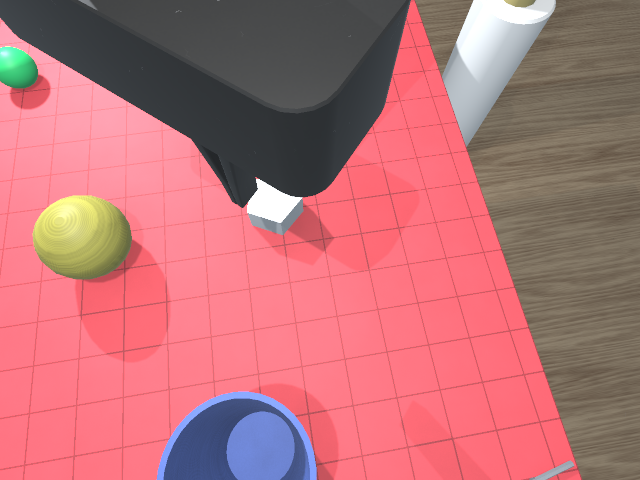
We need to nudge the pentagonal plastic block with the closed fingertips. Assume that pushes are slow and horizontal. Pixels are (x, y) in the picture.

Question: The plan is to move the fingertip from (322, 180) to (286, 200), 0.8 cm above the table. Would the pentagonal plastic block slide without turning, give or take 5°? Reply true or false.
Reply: true
